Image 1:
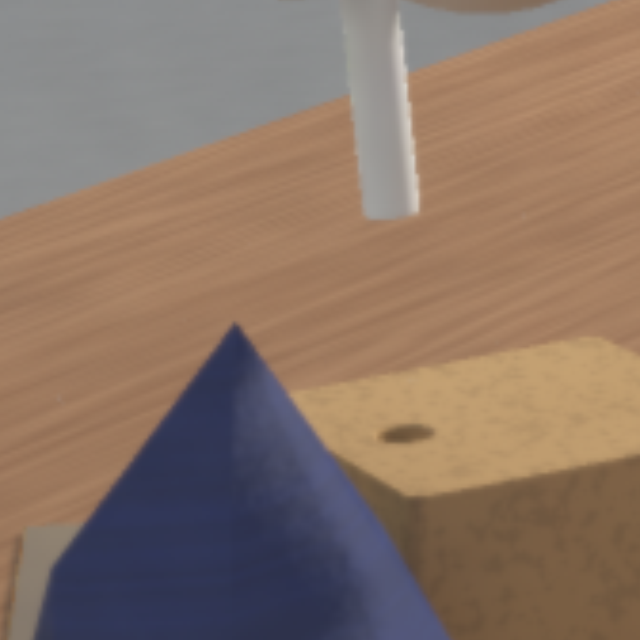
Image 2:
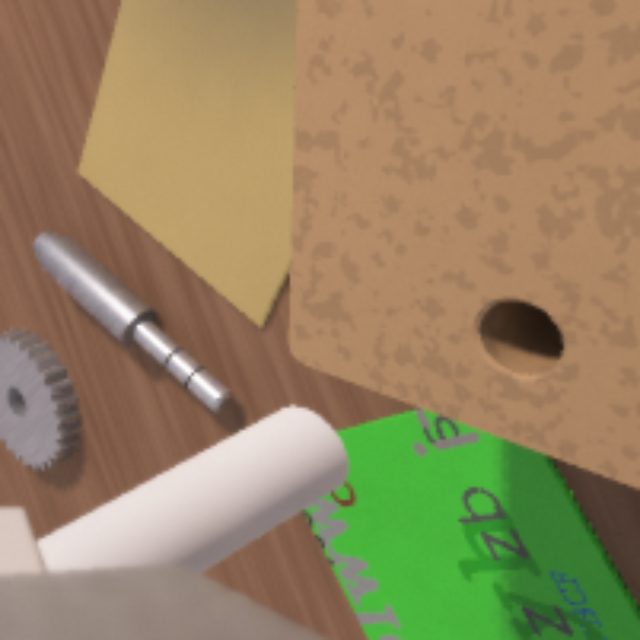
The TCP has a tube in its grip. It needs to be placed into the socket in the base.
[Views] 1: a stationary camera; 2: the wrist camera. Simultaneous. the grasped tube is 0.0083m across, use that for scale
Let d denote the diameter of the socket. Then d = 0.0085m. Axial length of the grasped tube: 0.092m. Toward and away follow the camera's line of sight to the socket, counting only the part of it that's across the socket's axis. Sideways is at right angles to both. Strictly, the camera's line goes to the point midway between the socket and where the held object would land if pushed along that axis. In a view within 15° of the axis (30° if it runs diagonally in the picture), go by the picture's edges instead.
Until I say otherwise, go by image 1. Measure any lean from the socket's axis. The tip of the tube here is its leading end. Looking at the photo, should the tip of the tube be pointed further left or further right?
It should be pointed further left.

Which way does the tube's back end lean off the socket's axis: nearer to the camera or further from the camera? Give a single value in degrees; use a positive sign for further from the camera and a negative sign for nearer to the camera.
-1

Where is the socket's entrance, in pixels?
[404, 433]

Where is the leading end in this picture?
[391, 211]

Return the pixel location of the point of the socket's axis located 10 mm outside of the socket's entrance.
[400, 370]

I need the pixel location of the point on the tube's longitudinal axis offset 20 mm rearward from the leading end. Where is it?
[377, 82]

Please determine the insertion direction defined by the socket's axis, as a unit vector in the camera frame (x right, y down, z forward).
[0.10, 0.95, 0.29]

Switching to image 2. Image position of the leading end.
[308, 448]

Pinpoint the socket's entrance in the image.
[517, 339]

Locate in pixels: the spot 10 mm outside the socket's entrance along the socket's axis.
[464, 366]

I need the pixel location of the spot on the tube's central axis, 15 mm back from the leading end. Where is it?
[190, 516]

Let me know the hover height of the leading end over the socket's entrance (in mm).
34.8 mm

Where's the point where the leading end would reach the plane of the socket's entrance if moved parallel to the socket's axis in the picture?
[517, 339]

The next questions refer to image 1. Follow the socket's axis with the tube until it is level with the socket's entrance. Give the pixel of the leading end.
[404, 433]
